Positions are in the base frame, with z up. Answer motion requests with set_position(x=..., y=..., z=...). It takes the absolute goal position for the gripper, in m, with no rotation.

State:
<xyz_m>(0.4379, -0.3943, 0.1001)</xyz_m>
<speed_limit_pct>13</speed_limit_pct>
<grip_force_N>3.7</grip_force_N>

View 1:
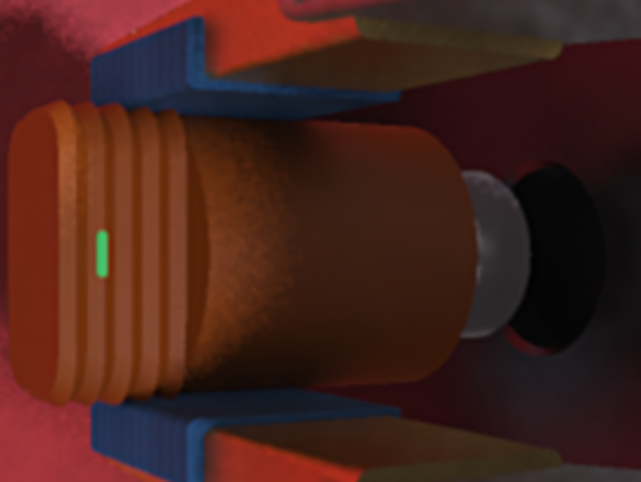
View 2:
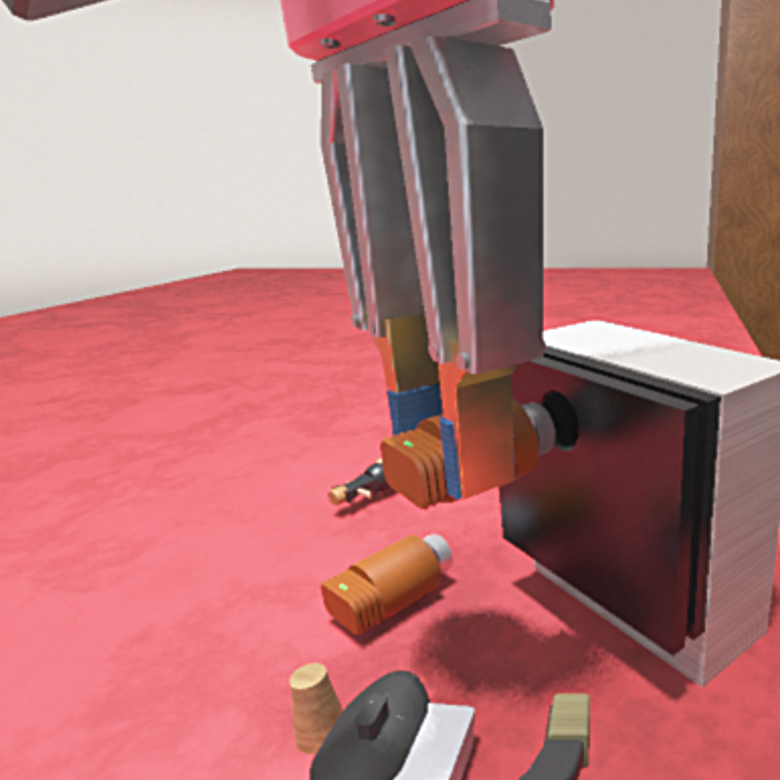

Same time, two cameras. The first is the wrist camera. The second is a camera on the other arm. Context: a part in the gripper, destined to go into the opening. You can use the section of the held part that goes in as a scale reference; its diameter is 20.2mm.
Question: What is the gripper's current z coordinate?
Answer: 0.1001
